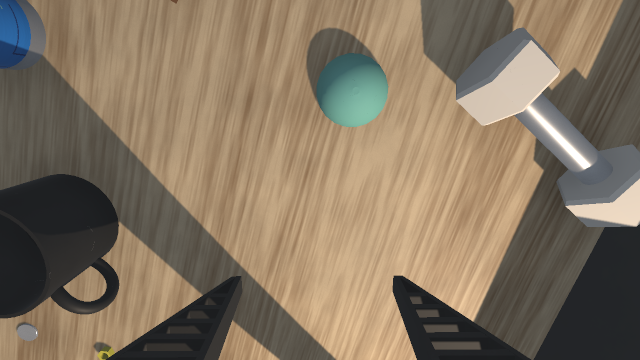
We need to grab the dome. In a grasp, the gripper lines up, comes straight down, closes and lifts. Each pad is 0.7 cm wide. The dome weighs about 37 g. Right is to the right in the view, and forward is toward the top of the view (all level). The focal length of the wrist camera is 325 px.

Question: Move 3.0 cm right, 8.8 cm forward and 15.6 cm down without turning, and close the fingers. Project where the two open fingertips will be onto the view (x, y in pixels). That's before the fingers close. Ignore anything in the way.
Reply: (315, 77) and (392, 78)

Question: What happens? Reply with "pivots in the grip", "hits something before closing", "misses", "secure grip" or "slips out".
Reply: slips out
